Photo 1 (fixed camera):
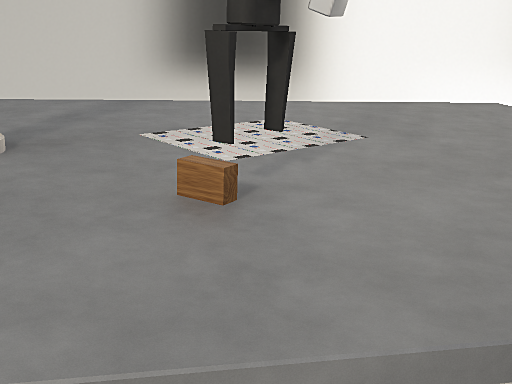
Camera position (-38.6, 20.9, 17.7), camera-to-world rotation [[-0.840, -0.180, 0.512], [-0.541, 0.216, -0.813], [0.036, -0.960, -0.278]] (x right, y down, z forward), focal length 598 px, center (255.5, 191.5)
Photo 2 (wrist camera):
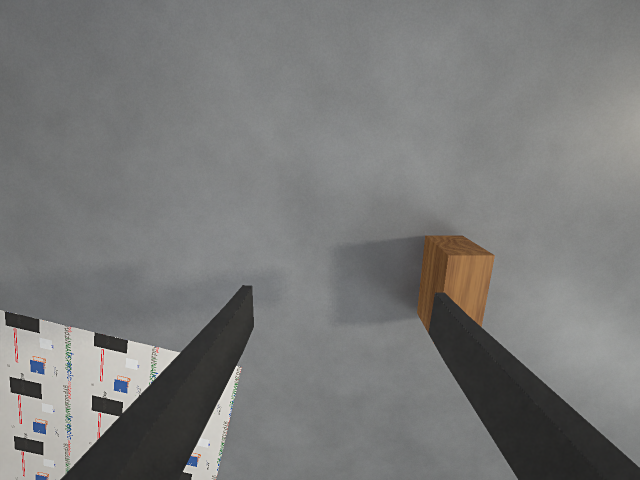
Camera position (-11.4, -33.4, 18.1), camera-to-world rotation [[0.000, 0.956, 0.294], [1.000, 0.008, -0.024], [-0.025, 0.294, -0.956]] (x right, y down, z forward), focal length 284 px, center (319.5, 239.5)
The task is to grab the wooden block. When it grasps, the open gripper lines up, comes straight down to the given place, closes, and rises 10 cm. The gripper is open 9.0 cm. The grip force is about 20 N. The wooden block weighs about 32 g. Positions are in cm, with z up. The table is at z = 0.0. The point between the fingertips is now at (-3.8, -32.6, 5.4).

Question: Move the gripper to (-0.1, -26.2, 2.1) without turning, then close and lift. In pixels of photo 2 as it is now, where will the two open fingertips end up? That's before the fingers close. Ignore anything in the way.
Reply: (367, 331) and (506, 336)

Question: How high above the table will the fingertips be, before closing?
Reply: 2.1 cm

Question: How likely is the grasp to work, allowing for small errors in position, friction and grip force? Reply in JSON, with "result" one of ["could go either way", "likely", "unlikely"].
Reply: {"result": "likely"}

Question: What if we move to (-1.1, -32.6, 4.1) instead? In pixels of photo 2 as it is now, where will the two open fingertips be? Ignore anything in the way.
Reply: (262, 337) and (418, 343)

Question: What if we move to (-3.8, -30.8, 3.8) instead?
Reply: (293, 292) and (455, 298)
